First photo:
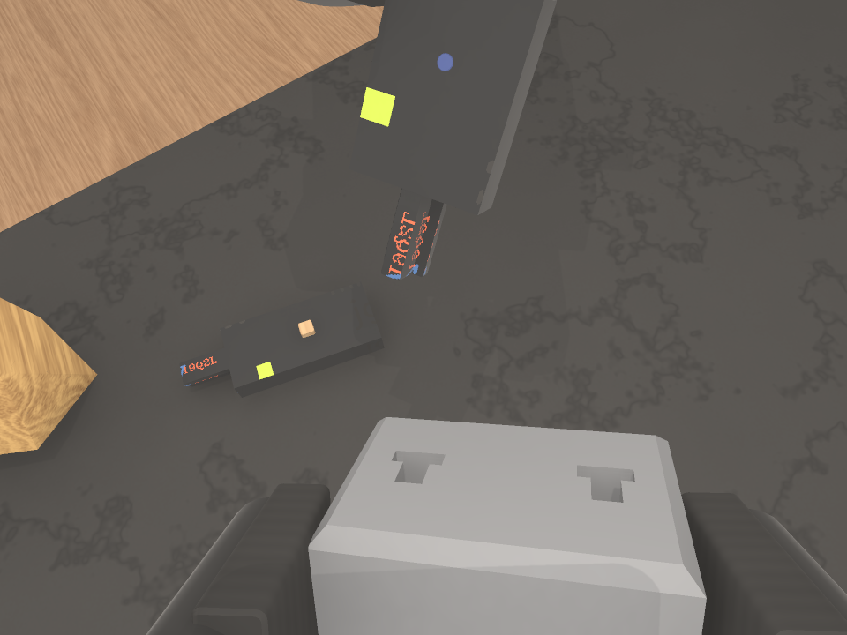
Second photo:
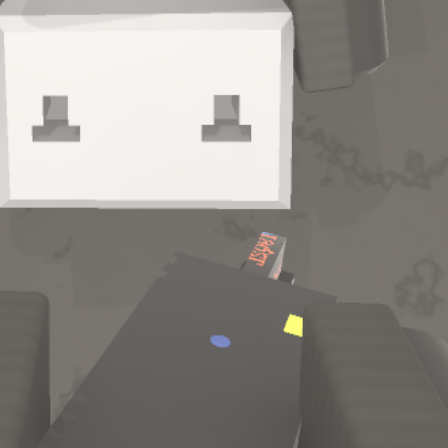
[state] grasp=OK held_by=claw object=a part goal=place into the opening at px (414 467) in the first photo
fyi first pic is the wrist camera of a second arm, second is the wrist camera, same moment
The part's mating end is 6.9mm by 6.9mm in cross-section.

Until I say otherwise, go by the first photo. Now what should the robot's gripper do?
Tilt the part's tail end 17.8 degrees to the left and 5.0 degrees further from the camera, pivoting on its leading end. Turn it 7.9 degrees anticlockwise, as seen from its tail end. Move the part 12.2 mm nearer to the camera. Then slide it straight in.
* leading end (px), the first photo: (398, 272)
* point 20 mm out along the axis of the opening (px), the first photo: (405, 343)
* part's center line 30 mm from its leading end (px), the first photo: (453, 67)
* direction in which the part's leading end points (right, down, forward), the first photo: [-0.26, 0.88, 0.40]
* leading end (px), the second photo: (271, 257)
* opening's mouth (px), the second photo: (226, 118)
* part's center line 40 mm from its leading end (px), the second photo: (191, 422)
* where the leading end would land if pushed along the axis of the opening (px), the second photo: (248, 187)
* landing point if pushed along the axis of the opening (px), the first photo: (409, 425)
